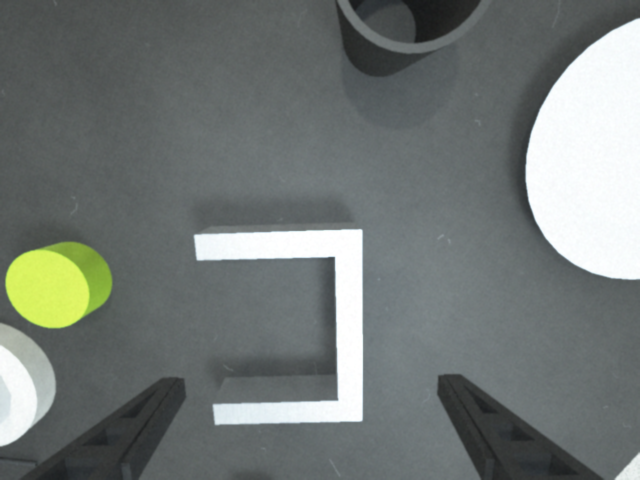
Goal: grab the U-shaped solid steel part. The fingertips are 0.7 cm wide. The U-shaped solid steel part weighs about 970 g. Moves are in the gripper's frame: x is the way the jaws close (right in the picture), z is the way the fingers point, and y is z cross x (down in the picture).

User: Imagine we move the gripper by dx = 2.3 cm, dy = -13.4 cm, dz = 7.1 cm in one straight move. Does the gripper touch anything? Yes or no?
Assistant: Yes

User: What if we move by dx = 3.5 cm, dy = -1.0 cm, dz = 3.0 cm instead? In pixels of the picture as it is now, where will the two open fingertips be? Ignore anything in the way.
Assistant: [302, 314] and [501, 311]

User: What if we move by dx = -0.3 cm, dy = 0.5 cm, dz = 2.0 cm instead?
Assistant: [201, 364] and [411, 362]
